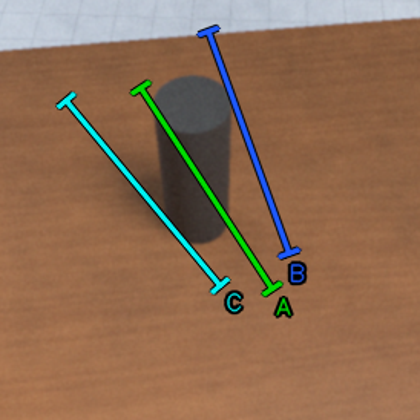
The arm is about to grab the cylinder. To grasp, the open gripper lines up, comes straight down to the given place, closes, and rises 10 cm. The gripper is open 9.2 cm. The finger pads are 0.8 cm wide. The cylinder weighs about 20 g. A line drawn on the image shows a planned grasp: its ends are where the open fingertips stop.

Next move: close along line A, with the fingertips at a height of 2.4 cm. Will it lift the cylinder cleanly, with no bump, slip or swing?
Yes
